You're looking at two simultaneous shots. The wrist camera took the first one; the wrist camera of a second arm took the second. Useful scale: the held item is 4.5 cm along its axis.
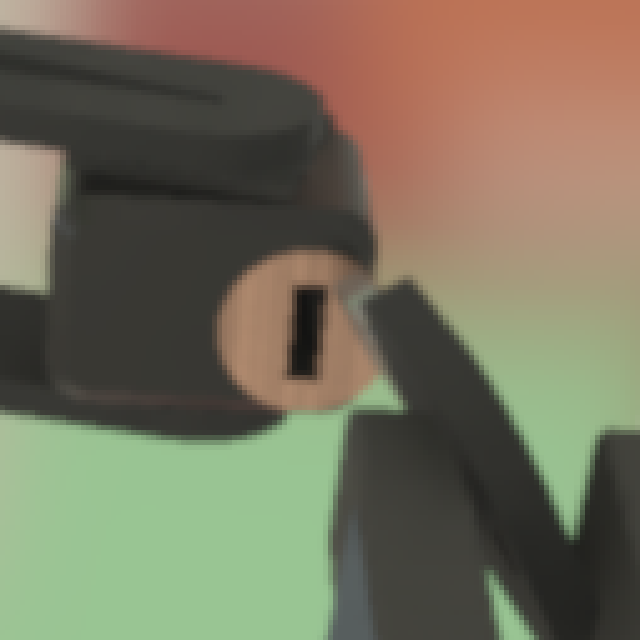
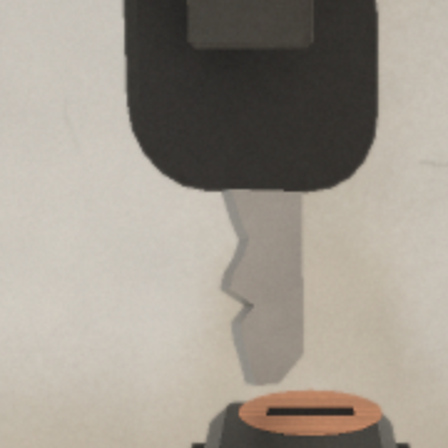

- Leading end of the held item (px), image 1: (350, 290)
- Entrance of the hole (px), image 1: (306, 333)
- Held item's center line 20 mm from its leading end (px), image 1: (429, 400)
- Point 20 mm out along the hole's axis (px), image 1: (317, 448)
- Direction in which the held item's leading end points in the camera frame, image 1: [-0.23, -0.50, 0.84]
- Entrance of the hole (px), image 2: (310, 411)
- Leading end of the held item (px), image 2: (262, 384)
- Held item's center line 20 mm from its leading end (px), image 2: (258, 182)
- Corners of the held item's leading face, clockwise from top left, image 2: (245, 384), (267, 383), (278, 384), (256, 385)
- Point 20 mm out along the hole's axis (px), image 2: (311, 209)
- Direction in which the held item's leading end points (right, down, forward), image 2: [0.01, 0.99, 0.15]
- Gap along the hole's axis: 2.0 mm
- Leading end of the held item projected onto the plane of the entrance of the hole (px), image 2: (262, 402)
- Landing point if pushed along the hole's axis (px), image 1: (348, 280)

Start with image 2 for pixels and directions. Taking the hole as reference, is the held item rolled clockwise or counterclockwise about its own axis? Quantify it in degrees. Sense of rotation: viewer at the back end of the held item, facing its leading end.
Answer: Counterclockwise, 28.2 degrees

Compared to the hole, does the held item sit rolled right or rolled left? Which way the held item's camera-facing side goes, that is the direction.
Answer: Right

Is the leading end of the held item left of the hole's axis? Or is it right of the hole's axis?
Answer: Left

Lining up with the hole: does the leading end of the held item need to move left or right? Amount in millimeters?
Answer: Right, 4.9 mm

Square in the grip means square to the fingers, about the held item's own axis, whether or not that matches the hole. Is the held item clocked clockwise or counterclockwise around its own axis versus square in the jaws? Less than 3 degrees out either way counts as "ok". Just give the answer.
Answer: Counterclockwise

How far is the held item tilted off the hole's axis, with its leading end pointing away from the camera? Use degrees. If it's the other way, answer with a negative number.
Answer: -13.3

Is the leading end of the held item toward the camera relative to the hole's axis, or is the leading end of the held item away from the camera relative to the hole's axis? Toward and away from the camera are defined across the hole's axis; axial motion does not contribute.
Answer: Away

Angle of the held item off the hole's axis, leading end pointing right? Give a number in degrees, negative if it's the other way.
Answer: +0.6

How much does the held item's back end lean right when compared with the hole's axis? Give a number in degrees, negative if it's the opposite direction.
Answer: -0.6
